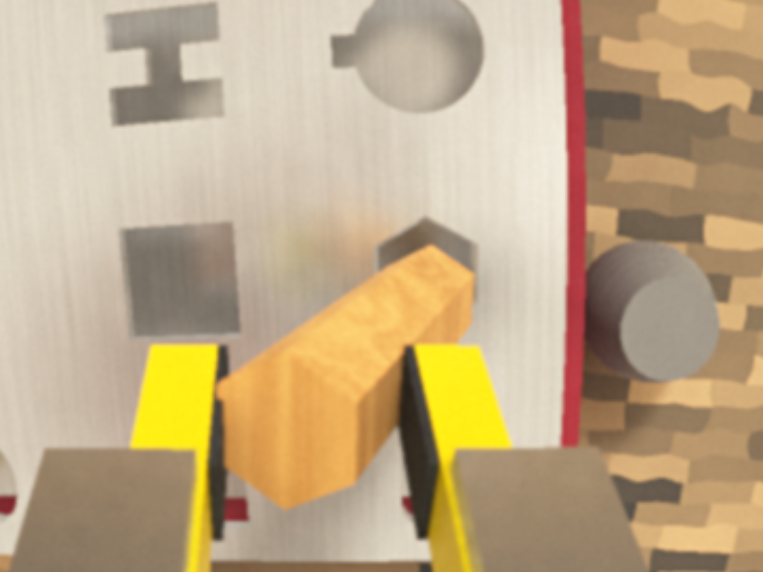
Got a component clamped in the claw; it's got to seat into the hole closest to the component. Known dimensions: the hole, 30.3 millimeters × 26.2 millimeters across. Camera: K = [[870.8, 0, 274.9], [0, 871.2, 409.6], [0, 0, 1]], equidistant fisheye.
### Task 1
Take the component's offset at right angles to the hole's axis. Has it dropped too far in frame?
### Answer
Yes
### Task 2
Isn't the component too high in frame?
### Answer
No
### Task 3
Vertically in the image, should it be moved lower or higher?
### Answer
Higher
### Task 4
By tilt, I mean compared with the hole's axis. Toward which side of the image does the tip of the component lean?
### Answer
Right
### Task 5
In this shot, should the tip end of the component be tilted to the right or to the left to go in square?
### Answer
It should be tilted to the left.
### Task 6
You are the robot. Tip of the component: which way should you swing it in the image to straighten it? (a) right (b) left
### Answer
b
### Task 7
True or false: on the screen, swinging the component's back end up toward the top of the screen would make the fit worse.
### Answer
False
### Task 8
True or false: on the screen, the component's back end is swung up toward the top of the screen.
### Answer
False
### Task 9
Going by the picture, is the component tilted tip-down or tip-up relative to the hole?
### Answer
tip-up
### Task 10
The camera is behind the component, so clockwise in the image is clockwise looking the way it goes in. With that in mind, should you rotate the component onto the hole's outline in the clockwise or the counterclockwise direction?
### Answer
Rotate it in the counterclockwise direction.
